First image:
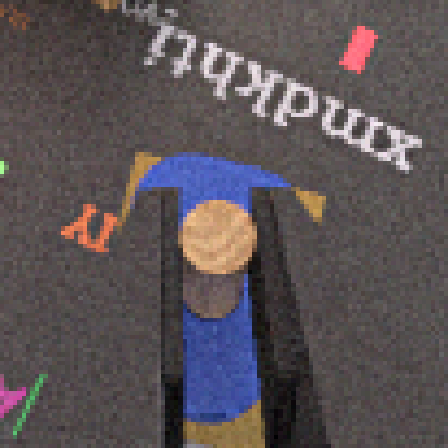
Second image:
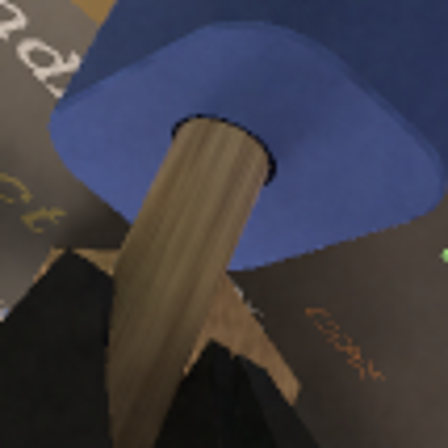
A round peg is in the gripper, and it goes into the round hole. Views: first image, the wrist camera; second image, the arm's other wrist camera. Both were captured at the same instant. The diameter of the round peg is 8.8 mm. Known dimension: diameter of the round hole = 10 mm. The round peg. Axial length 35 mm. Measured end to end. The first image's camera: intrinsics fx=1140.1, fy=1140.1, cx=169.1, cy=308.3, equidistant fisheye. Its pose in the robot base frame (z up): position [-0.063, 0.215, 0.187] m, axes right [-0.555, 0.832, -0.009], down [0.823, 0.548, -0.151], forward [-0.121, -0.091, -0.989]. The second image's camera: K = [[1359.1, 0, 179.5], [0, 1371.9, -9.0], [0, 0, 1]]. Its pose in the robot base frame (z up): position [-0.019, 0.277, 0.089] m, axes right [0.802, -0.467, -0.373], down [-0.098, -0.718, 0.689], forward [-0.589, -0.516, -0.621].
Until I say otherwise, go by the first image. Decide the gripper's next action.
It's lined up and straight, so slide it straight in.
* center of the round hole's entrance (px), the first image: (210, 286)
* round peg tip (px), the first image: (211, 288)
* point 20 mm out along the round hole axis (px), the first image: (214, 260)
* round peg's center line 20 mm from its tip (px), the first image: (215, 262)
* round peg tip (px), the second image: (222, 152)
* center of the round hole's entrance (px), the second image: (223, 153)
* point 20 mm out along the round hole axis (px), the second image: (135, 345)
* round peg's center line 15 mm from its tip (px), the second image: (158, 293)
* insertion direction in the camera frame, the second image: [0.37, -0.69, 0.62]
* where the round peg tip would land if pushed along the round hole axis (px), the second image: (222, 150)
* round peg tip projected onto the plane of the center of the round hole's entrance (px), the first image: (211, 288)
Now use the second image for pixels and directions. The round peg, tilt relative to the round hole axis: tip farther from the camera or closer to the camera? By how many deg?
0°
